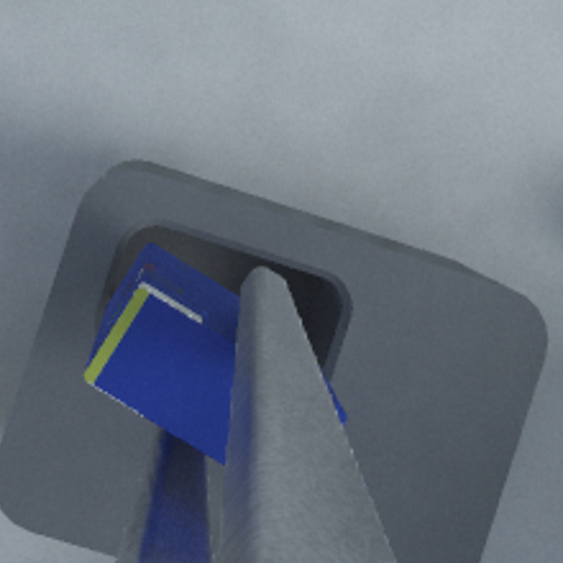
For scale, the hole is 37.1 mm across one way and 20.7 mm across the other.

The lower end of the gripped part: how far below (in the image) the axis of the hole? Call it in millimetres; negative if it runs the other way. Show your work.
Leading end at [206, 324], hole at [224, 314]
Gap along the axis ≈ 6.3 mm
Pushed straight in, it lands at [204, 315]
Its miss has a component of 0.3 px down in the image
Scale that way ≈ 6.19 px/mm
Offset = 0.3 / 6.19 = 0.0 mm
Answer: 0.0

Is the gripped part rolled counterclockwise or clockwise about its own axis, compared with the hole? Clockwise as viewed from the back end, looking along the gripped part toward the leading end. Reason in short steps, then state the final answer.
Across its leading end, its midline runs from [125, 275] to [285, 373]
Matched to the hole, that would run from [116, 296] to [295, 352]
So it's rolled about 14° clockwise
Answer: Clockwise

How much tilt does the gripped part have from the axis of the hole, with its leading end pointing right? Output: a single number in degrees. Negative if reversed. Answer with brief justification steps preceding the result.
Leading end at [206, 324]
30 mm back along its center line: [214, 387]
If it were straight, that would be at [218, 385]
The difference has a component of 3.4 px left
At about 8.34 px/mm, that's 3.4 / 8.34 = 0.4 mm
Its back end leans asin(0.4 / 30) = 1° that way, so its leading end points right
Answer: +1

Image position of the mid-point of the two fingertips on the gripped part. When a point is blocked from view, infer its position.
[221, 343]

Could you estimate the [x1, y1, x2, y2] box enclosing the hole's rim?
[94, 218, 352, 409]

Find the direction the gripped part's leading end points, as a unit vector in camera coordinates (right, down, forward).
[-0.04, -0.01, 1.00]

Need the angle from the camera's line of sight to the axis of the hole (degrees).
14

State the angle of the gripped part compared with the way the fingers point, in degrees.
11
